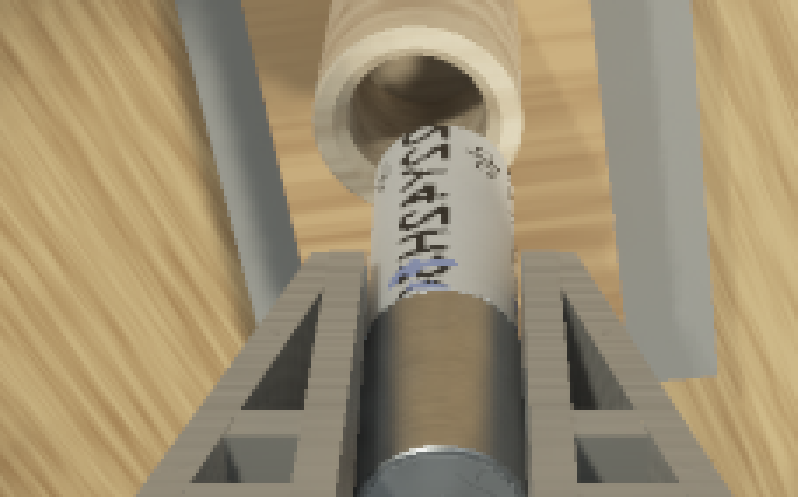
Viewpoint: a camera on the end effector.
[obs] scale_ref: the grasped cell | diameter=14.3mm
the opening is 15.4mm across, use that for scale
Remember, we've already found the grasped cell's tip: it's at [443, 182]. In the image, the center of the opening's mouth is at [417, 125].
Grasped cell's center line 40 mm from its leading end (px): [442, 434]
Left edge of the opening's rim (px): [346, 121]
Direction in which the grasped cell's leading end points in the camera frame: [-0.02, -0.58, 0.82]
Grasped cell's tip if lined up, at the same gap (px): [415, 163]
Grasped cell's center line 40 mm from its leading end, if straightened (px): [434, 418]
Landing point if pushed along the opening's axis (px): [444, 143]
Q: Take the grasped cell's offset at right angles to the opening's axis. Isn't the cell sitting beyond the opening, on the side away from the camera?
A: Yes
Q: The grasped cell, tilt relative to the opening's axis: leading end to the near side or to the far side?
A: Near side
